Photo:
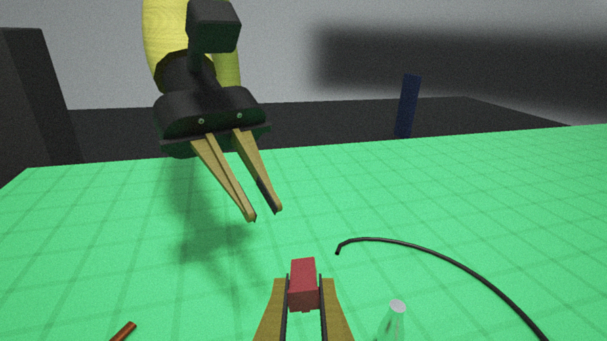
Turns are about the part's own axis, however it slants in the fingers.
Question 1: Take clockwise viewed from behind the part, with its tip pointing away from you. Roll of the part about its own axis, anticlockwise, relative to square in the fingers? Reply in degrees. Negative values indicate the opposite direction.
9
